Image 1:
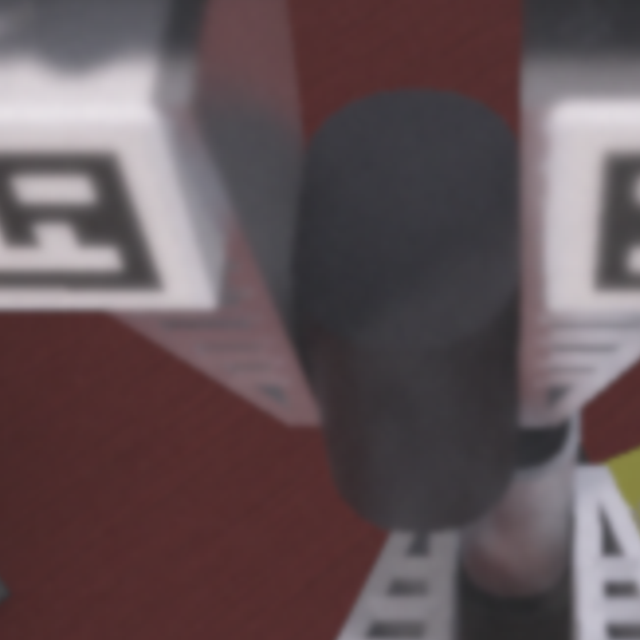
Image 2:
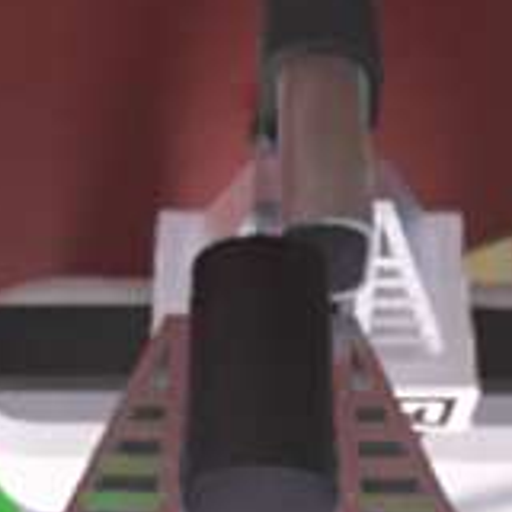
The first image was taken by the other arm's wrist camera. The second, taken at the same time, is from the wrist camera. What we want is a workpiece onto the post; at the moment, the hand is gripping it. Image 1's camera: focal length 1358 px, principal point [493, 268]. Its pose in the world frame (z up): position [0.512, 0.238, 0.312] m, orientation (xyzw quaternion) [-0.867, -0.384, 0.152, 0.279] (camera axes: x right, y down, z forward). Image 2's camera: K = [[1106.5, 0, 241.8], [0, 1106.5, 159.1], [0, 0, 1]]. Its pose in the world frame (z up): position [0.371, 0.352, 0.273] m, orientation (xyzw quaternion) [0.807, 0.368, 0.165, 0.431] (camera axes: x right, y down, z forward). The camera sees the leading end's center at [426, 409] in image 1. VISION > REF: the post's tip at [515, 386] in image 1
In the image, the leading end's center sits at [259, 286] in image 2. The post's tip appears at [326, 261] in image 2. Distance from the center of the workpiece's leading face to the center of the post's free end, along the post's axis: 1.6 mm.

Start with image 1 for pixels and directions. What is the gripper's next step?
Shift the workpiece 8.1 mm to the right and 2.9 mm further from the camera. Then guide it straight on.
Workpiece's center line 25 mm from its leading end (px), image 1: [410, 227]
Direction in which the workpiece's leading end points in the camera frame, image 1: [0.01, 0.62, 0.79]
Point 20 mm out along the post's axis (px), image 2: [331, 420]
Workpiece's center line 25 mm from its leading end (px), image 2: [260, 489]
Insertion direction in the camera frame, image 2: [0.01, -0.82, 0.58]
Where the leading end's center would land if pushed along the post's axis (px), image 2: [259, 275]
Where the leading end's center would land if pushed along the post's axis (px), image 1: [427, 418]
